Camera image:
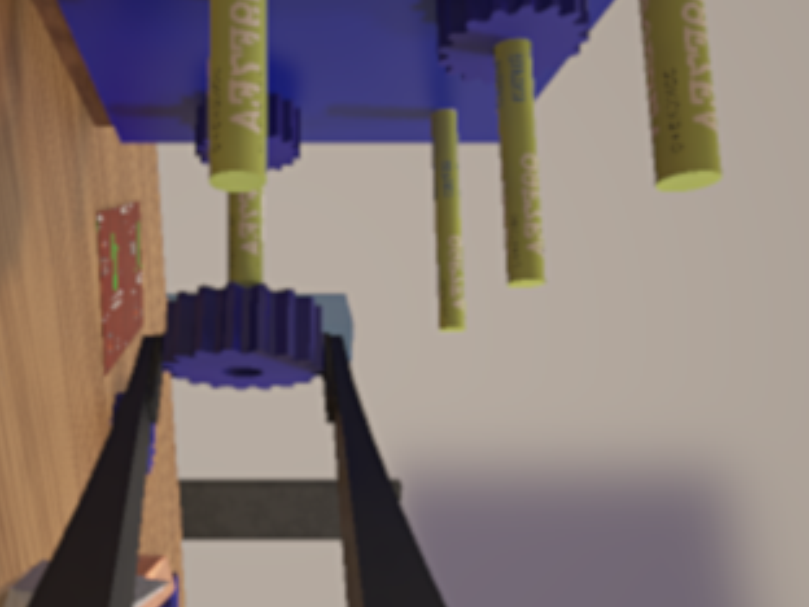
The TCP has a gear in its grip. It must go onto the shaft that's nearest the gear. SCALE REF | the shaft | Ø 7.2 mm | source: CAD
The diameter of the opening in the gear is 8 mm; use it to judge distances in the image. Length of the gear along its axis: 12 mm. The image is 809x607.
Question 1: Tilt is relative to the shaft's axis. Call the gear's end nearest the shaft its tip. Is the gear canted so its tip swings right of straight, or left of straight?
Right
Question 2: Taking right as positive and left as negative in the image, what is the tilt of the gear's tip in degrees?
2°
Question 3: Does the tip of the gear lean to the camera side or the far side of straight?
It leans to the far side, by 8°.
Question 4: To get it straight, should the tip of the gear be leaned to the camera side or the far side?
Lean it 8° to the camera side.
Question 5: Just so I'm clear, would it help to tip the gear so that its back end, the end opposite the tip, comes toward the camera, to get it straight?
No
